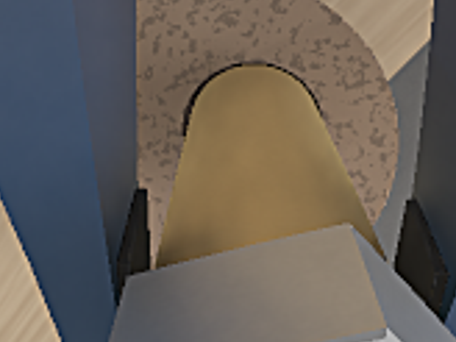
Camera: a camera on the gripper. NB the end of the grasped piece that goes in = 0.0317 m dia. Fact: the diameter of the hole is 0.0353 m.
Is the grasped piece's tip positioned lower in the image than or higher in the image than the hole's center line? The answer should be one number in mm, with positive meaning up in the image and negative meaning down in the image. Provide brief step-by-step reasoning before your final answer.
Tip at (254, 124), hole at (252, 129)
Gap along the axis ≈ 0.1 mm
Pushed straight in, it lands at (254, 124)
Its miss has a component of 5.4 px up in the image
Scale that way ≈ 3.77 px/mm
Offset = 5.4 / 3.77 = 1.4 mm
Answer: 1.4

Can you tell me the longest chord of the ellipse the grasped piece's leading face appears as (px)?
111 px

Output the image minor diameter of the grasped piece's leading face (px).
104 px

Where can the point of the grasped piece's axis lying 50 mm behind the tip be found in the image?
(261, 191)

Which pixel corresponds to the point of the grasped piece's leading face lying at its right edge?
(309, 125)

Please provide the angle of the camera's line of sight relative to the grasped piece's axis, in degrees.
14°
